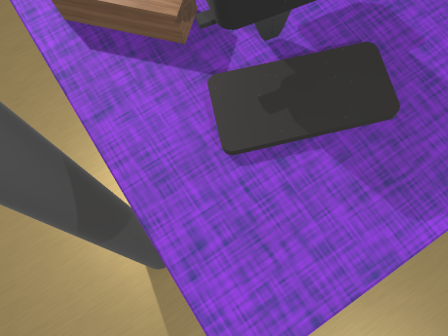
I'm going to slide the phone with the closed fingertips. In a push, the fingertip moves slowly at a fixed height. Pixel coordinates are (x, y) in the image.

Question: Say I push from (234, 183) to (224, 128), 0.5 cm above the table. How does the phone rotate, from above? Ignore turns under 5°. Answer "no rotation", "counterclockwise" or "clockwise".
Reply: clockwise

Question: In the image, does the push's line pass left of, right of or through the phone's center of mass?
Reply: Left of it

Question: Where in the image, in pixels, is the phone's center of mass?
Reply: (302, 96)
